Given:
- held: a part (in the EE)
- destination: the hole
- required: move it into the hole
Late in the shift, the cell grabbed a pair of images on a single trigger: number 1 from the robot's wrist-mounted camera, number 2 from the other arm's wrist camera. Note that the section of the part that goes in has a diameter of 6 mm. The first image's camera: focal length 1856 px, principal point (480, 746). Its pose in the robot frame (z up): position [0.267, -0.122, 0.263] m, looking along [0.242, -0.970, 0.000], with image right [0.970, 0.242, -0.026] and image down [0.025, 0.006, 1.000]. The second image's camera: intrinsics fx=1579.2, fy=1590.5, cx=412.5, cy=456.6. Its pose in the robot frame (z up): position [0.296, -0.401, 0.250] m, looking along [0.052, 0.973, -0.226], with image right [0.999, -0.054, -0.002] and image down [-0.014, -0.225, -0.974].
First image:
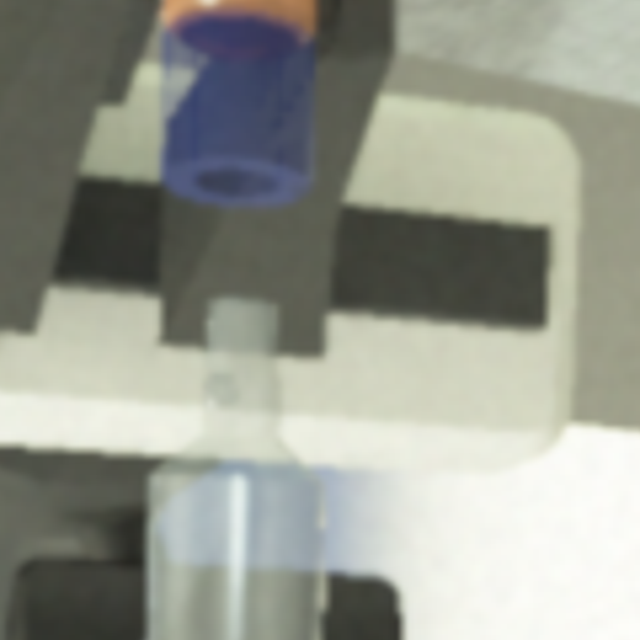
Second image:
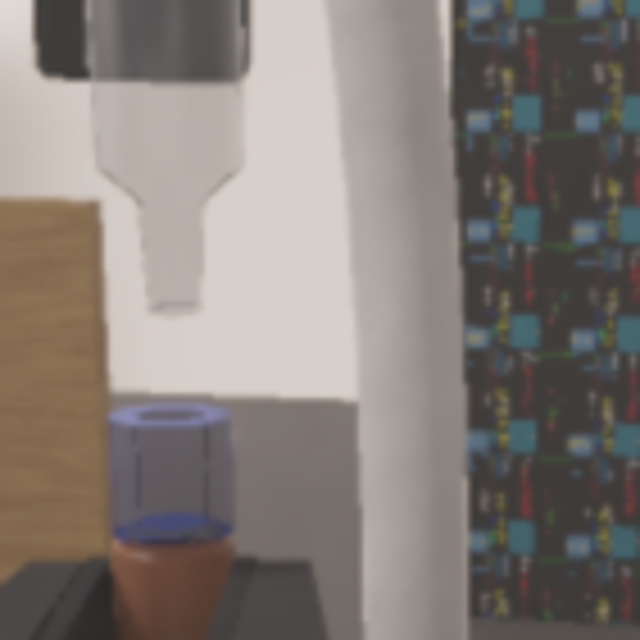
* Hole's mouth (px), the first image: (236, 183)
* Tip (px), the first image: (243, 303)
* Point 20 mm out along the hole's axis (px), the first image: (231, 451)
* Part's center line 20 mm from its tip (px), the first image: (236, 576)
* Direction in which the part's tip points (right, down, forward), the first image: [0.04, -0.99, -0.12]
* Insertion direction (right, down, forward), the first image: [0.02, -1.00, 0.02]
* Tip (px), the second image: (175, 310)
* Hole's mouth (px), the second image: (170, 414)
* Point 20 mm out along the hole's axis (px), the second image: (163, 188)
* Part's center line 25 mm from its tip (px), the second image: (164, 19)
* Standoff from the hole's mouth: 9 mm
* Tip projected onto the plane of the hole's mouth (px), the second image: (177, 412)
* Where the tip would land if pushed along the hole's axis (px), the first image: (246, 179)
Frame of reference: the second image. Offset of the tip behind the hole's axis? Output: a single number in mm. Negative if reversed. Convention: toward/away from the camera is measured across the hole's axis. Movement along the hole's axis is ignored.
1
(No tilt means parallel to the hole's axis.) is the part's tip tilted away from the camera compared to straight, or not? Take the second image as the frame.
yes
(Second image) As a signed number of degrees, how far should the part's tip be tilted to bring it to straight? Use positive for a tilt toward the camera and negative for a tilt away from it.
+8.2°
